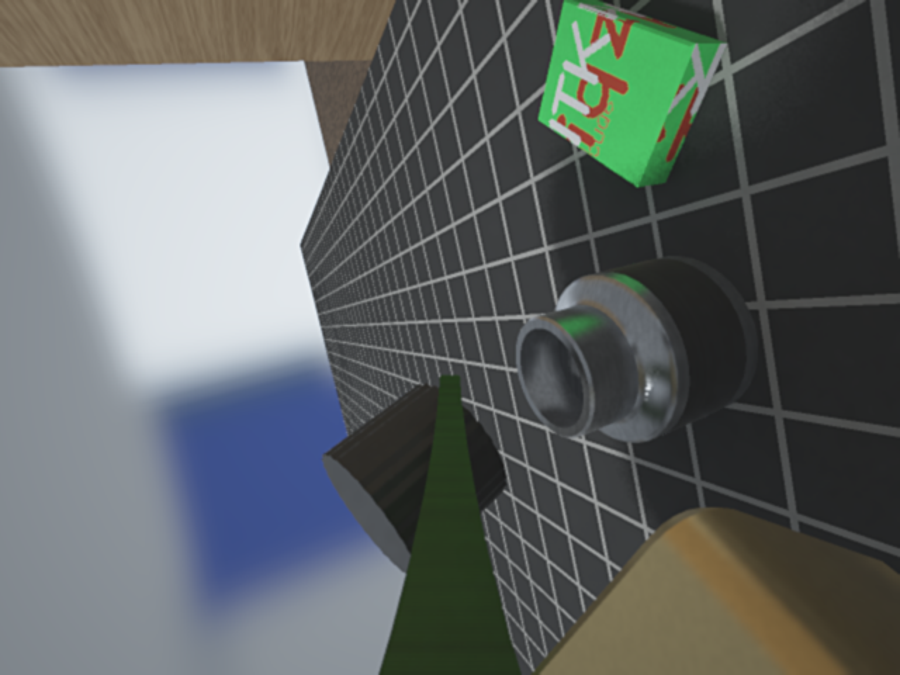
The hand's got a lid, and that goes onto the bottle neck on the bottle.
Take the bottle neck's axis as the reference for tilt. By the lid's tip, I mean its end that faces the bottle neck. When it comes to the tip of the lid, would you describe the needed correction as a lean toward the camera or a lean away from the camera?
Toward
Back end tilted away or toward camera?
toward
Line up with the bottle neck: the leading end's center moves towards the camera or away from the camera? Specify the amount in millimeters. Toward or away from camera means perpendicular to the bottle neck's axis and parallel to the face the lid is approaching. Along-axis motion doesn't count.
21.7 mm towards
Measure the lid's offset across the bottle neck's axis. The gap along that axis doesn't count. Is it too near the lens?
No
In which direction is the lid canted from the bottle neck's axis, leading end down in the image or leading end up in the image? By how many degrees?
19.3° up
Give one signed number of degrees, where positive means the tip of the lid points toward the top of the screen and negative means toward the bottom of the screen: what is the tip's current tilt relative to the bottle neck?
19.3
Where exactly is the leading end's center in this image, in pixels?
[455, 439]
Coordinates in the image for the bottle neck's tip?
[548, 378]
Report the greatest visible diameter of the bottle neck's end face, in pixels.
123
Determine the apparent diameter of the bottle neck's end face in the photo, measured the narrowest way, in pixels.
64
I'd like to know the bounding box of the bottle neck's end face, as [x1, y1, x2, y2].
[515, 319, 590, 436]
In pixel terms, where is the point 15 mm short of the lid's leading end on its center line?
[411, 478]
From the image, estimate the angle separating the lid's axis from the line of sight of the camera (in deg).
67.4
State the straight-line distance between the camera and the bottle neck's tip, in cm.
10.7 cm
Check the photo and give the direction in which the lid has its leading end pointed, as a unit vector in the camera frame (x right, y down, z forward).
[0.71, -0.50, 0.50]
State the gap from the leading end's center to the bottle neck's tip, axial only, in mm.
18.8
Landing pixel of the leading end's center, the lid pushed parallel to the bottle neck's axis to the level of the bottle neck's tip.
[517, 416]
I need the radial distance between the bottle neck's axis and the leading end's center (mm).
22.6
